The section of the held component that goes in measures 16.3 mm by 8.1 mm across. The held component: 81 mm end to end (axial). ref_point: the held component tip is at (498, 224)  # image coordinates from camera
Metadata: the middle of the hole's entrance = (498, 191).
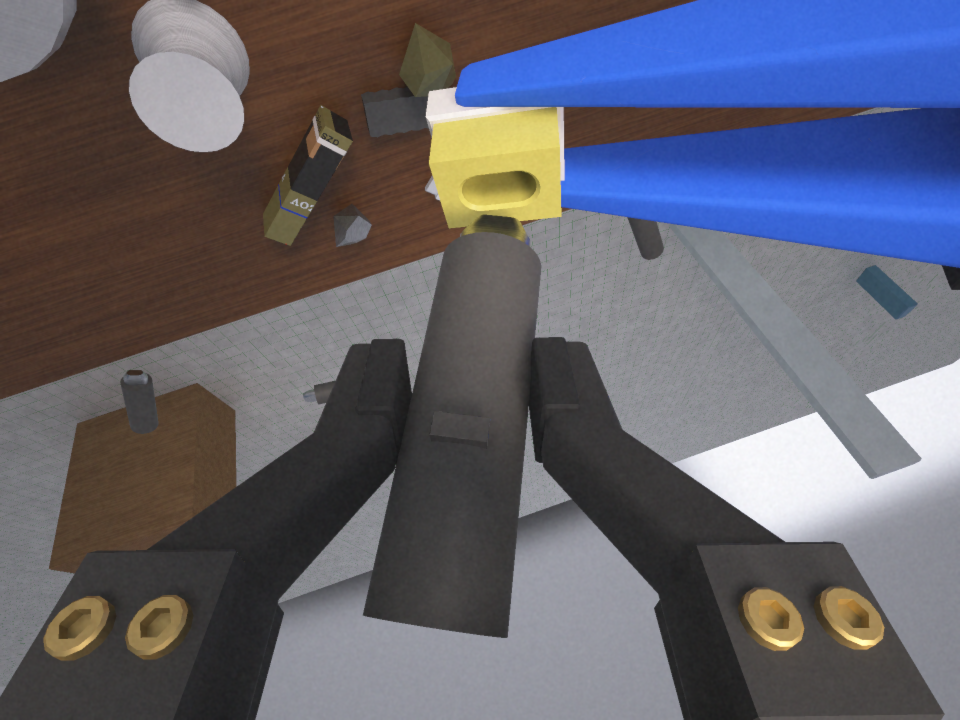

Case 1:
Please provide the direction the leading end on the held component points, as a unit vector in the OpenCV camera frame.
[0.14, -0.87, 0.48]
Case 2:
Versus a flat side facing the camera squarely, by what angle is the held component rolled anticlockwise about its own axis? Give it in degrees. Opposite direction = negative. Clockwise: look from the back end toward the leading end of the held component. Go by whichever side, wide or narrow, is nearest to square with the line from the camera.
4
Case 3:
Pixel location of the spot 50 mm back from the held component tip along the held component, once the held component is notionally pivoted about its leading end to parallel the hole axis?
(495, 429)
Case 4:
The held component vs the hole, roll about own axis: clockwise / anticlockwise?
Clockwise
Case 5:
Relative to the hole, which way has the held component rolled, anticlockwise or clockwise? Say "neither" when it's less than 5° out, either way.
Clockwise
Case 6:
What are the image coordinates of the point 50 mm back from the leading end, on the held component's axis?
(466, 427)
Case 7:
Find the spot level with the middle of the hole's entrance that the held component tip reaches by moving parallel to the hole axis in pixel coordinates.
(498, 213)
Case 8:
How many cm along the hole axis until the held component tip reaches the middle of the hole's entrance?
0.37 cm
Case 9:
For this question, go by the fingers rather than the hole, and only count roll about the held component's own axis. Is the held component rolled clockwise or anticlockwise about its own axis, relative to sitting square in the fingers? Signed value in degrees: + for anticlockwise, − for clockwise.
0
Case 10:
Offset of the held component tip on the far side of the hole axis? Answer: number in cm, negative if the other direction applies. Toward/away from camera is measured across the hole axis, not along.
0.63
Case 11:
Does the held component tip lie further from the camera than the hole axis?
Yes
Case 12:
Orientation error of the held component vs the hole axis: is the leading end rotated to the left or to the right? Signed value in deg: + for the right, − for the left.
6
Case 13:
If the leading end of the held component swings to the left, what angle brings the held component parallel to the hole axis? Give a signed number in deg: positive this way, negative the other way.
6
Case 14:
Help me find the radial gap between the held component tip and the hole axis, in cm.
0.63 cm
